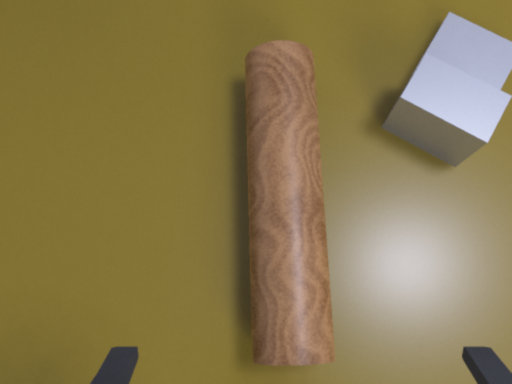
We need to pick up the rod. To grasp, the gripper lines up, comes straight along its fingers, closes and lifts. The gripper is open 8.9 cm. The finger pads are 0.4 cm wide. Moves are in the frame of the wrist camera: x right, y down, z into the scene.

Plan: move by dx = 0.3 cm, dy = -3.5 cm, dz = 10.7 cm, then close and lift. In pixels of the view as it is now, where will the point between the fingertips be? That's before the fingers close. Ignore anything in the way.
(285, 208)

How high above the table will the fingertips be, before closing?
3.7 cm

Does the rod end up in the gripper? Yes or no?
No

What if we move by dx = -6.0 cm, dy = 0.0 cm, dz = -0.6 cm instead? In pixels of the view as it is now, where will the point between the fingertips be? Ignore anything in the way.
(72, 359)

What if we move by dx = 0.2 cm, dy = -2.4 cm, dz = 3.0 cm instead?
(296, 250)
